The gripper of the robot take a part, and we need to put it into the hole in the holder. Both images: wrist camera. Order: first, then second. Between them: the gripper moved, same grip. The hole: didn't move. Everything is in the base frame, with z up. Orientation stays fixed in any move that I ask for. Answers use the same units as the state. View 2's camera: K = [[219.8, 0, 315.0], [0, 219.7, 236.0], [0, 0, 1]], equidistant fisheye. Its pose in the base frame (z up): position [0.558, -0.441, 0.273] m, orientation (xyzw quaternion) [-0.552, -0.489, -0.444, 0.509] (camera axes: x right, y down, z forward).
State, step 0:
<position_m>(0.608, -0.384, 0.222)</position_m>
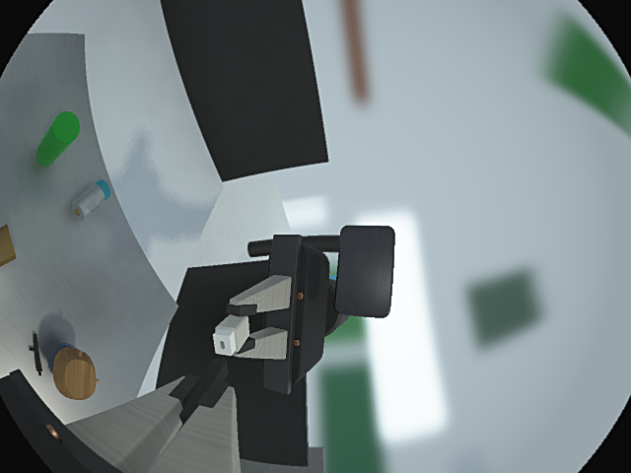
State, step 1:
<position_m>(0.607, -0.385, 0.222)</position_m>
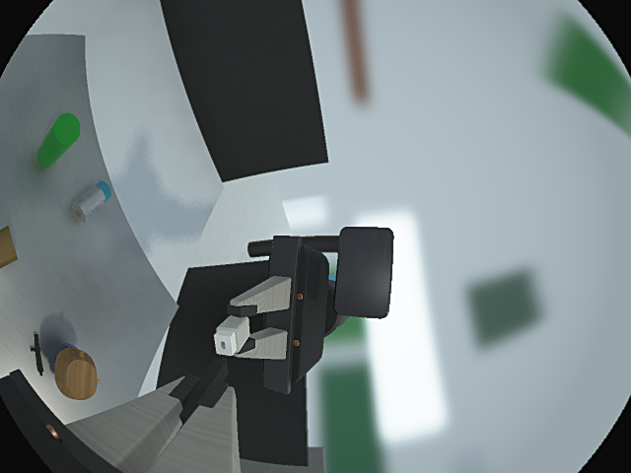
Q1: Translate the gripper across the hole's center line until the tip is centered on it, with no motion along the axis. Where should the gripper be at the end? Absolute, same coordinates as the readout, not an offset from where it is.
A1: (0.600, -0.385, 0.222)
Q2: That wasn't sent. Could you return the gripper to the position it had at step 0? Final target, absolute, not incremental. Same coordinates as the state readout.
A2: (0.608, -0.384, 0.222)
